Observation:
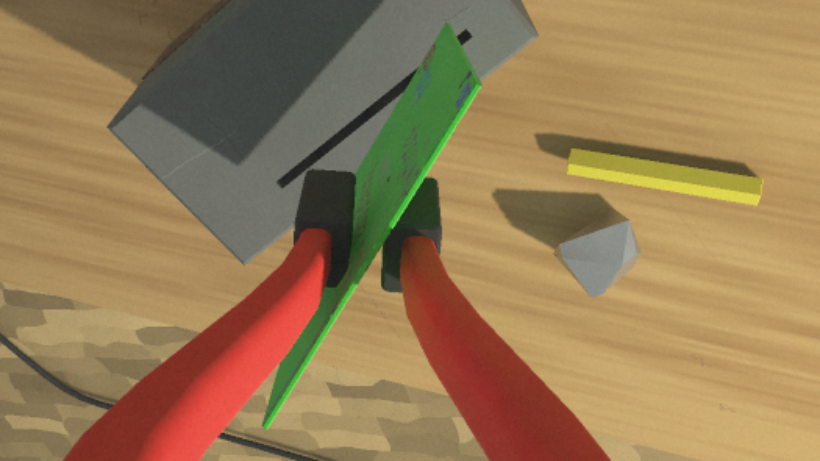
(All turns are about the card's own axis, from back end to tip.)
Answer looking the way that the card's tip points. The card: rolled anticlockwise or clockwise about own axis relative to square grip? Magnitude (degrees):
clockwise, 26°
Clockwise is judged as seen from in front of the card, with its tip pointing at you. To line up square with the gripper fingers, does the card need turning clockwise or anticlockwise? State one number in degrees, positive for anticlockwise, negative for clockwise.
-26
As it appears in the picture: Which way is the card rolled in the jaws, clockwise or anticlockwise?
clockwise
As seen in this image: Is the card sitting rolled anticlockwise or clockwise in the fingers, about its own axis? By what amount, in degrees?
clockwise, 26°
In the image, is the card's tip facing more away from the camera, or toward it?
away
